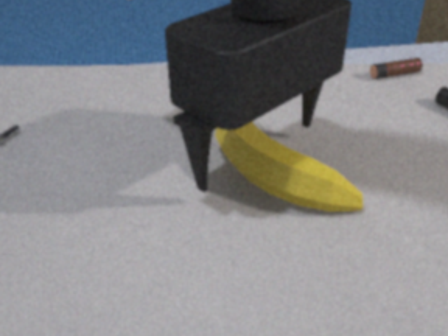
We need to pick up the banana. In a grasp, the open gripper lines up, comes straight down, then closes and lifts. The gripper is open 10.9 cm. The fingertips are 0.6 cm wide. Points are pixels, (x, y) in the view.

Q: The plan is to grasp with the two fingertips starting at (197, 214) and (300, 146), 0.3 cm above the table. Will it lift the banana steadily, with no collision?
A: Yes
